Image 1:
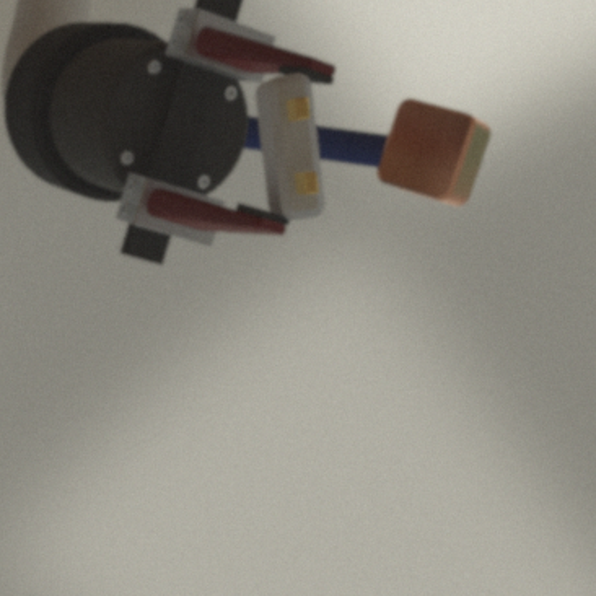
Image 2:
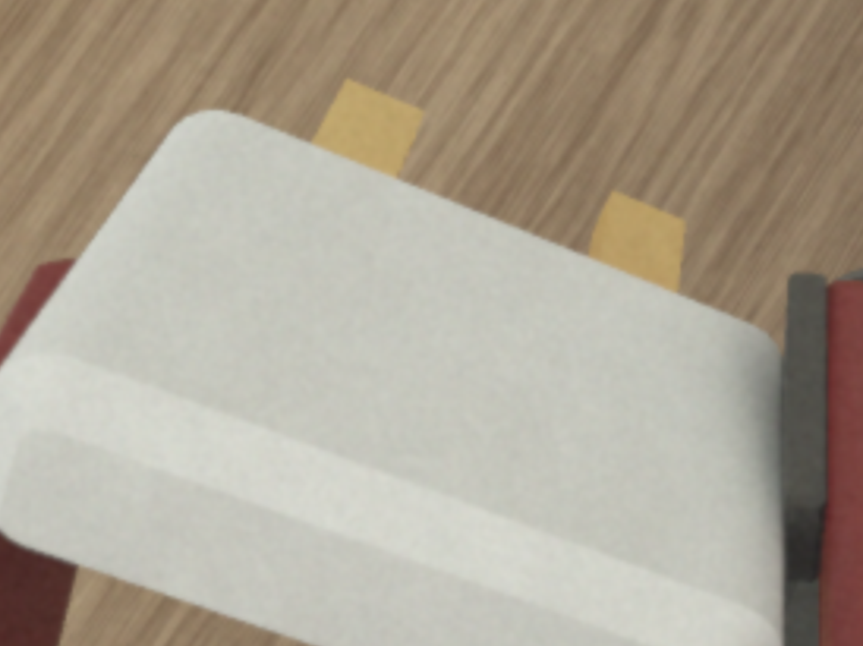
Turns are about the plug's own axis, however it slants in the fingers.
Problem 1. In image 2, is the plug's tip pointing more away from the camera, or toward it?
Away

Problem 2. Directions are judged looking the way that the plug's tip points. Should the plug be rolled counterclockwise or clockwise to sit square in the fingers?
Counterclockwise
